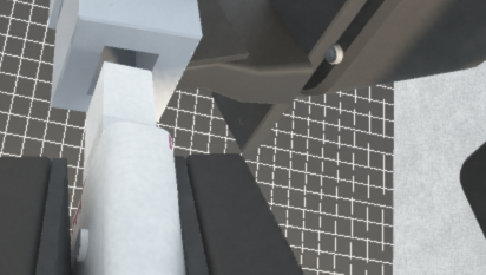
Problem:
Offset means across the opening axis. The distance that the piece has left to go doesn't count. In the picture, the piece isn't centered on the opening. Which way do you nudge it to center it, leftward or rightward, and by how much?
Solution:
Rightward, 0.7 mm
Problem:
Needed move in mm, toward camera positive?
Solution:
-3.0 mm
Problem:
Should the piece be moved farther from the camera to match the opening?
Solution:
Yes
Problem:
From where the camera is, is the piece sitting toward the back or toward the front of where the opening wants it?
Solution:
front
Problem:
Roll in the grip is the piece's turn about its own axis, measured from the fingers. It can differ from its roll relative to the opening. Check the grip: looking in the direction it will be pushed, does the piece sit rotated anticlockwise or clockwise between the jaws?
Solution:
It sits rotated clockwise between the jaws.
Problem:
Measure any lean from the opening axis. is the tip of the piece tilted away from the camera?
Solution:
yes
